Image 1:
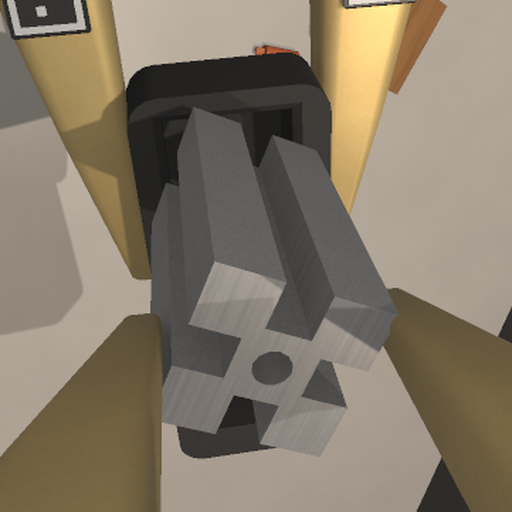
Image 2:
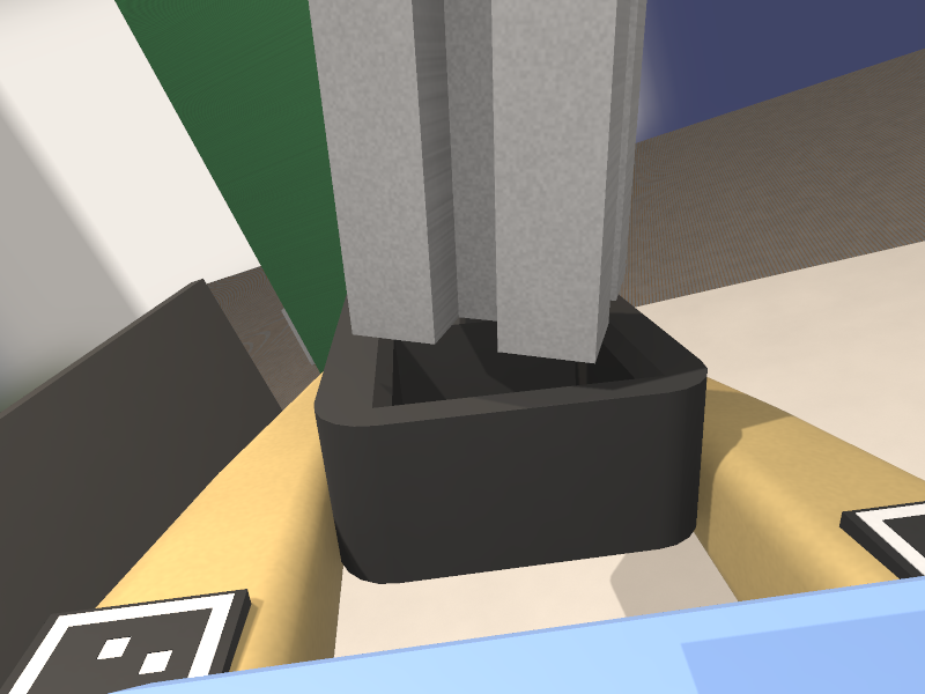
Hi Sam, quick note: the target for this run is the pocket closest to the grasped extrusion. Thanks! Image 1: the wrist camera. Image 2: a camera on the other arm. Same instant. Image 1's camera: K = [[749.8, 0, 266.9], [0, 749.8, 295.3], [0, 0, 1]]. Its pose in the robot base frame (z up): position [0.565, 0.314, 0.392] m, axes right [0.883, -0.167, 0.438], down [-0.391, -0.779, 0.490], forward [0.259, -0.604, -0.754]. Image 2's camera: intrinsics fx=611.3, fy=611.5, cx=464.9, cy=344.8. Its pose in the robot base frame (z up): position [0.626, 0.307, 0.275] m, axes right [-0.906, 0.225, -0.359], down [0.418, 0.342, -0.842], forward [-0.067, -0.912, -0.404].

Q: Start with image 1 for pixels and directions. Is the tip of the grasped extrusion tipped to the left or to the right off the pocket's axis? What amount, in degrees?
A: Right, 0.6 deg

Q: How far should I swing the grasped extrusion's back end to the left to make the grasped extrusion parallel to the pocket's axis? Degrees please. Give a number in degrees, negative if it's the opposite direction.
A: -0.6

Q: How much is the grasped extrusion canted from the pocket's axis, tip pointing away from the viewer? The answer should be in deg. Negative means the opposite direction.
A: 5.5

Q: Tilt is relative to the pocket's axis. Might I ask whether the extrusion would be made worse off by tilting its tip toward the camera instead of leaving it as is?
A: No

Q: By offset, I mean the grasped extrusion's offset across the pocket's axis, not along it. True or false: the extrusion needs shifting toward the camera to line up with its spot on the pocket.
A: False

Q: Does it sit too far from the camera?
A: No.

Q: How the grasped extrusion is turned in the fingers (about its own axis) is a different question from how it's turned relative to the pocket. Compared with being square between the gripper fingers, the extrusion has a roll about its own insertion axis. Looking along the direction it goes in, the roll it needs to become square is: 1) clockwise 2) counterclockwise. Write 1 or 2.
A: 2

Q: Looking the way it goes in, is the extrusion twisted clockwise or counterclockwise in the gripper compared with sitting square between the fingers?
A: It's twisted clockwise in the gripper.

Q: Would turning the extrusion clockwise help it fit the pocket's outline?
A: No.

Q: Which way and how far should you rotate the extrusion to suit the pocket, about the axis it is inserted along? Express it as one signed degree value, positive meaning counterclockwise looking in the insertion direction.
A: +25.4°
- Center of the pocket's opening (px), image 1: (232, 177)
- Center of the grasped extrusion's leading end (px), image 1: (232, 187)
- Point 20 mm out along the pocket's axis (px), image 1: (243, 220)
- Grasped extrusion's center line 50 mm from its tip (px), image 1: (257, 299)
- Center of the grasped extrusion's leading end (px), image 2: (501, 301)
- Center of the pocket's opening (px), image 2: (498, 341)
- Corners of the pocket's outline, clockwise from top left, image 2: (392, 319), (574, 300), (642, 370), (389, 398)
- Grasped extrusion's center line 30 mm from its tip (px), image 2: (498, 61)
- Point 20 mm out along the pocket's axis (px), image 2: (490, 197)
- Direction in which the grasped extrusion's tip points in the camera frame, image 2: [0.04, 0.90, 0.44]
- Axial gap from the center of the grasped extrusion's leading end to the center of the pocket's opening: 6 mm
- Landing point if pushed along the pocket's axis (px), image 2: (503, 342)
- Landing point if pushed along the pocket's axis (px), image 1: (229, 175)

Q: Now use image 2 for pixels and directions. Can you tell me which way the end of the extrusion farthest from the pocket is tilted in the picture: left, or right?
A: Right
